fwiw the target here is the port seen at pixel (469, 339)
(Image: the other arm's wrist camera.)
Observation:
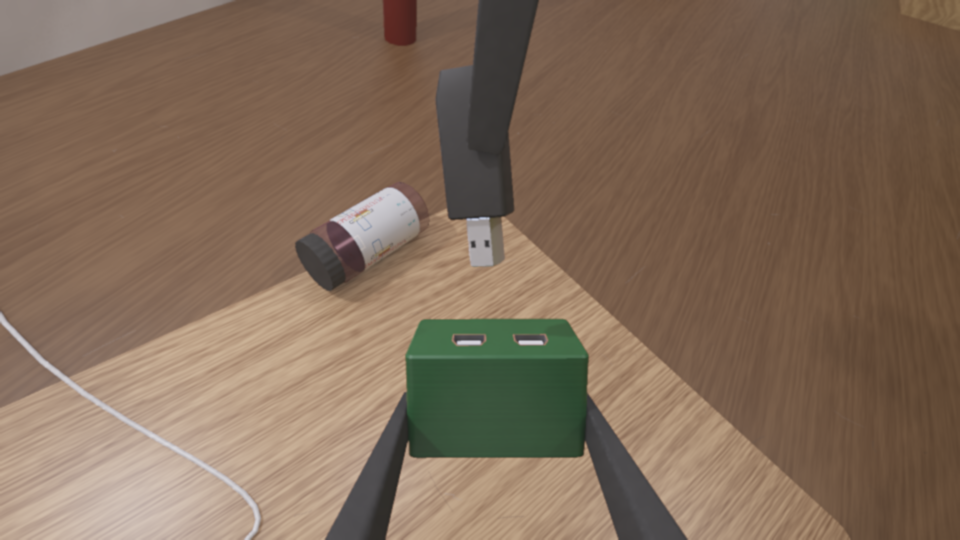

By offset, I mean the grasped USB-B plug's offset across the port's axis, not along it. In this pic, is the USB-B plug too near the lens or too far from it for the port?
Too near

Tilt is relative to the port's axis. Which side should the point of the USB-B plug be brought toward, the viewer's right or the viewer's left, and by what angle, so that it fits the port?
The viewer's left, 5°

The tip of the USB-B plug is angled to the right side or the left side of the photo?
It is angled to the right side.

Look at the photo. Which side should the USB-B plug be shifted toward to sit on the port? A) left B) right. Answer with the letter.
A

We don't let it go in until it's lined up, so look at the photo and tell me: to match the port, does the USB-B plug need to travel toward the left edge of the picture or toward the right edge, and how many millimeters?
Toward the left edge, 4.7 mm

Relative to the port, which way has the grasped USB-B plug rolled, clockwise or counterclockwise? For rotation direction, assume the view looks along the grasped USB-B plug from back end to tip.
Clockwise
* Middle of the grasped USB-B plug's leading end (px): x=486, y=263
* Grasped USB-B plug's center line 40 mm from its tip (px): x=471, y=97
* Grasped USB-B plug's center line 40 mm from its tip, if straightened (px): x=486, y=97
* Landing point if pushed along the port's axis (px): x=486, y=346
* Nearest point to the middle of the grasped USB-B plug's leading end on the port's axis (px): x=468, y=260
